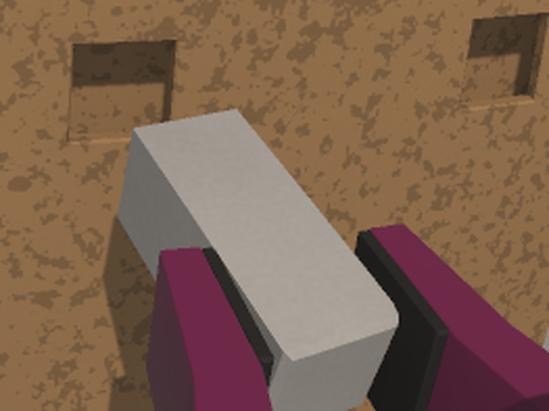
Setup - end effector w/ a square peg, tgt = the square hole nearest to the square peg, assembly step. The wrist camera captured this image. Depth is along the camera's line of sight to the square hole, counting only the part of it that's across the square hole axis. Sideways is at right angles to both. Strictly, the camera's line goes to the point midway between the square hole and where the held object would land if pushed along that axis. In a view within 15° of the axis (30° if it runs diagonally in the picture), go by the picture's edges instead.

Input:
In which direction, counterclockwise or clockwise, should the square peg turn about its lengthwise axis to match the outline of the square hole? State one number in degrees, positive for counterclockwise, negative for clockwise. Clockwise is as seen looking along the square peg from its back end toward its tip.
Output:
0
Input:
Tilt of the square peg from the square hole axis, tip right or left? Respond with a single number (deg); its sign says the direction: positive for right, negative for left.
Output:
-5
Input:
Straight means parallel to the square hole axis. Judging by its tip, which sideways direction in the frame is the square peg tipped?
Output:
Left
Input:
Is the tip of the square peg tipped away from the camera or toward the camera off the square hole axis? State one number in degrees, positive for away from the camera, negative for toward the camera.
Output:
-16
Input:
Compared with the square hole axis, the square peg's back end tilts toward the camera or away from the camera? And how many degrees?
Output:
Away, 16°
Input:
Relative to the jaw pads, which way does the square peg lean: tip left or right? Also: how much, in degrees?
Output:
Left, 12°
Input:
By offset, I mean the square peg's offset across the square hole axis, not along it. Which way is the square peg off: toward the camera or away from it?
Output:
Away from the camera, 3 mm.
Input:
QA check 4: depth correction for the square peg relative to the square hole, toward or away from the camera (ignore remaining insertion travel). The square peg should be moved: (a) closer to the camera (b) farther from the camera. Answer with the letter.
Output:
a
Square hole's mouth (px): (123, 92)
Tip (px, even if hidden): (173, 159)
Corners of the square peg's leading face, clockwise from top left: (135, 128), (226, 111), (209, 188), (121, 206)
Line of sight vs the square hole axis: 28°
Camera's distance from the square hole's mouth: 14.7 cm
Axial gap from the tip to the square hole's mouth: 1.6 cm
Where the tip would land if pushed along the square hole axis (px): (143, 103)
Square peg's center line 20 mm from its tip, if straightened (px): (220, 246)
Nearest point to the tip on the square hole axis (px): (152, 148)
